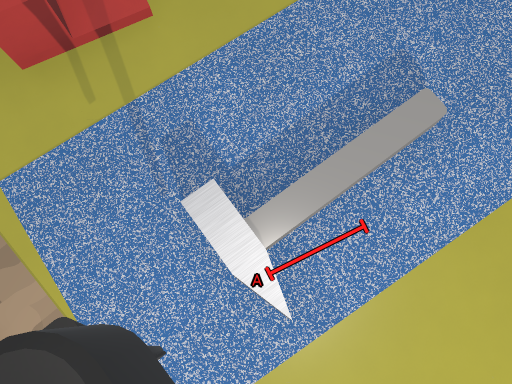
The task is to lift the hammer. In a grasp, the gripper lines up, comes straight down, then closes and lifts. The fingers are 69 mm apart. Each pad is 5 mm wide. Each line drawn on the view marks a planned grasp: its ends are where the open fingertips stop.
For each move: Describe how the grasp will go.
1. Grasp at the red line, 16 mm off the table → A finger hits the hammer on the way in.
